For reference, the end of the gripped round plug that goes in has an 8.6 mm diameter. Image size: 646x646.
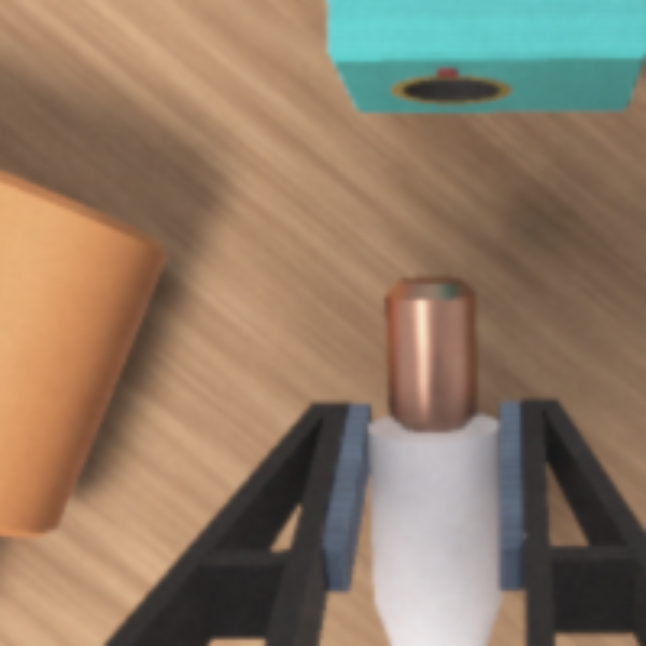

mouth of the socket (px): (451, 90)
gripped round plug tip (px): (429, 280)
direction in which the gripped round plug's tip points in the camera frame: [-0.01, -0.96, -0.27]
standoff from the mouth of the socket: 18.1 mm
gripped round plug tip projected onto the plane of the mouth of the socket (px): (426, 85)
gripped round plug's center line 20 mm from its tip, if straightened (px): (433, 493)

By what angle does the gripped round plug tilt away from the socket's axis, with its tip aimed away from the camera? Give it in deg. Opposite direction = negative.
-14

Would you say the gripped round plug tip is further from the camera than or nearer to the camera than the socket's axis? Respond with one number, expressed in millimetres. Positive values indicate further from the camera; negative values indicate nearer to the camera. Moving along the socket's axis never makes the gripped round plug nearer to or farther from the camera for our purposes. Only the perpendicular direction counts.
-1.8
